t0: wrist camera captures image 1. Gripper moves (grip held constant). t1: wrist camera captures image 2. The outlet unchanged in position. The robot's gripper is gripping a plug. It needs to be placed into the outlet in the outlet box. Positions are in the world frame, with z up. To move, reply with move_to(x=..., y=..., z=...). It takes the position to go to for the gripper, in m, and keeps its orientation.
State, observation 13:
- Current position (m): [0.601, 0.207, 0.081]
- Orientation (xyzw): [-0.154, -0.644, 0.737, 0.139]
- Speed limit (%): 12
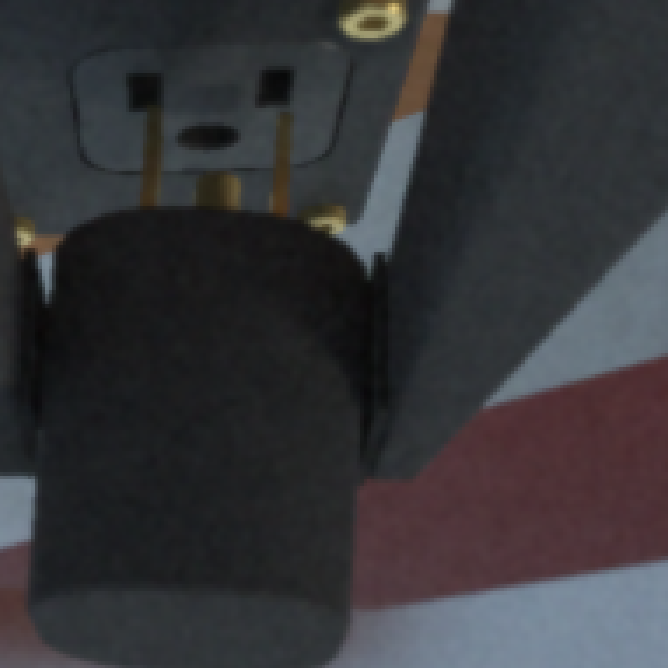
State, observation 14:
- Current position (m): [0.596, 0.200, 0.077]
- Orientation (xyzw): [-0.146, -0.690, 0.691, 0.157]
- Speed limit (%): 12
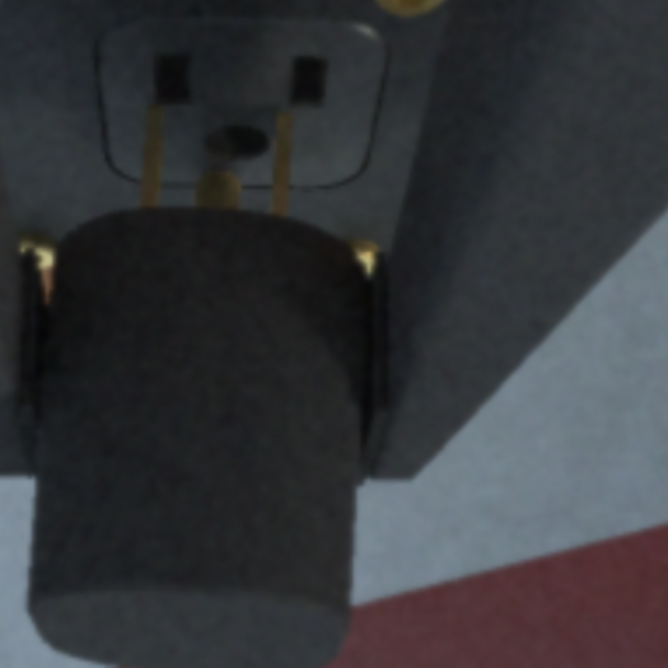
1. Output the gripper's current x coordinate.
0.596

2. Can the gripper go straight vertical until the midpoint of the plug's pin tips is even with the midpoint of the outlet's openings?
move_to(x=0.596, y=0.200, z=0.077)
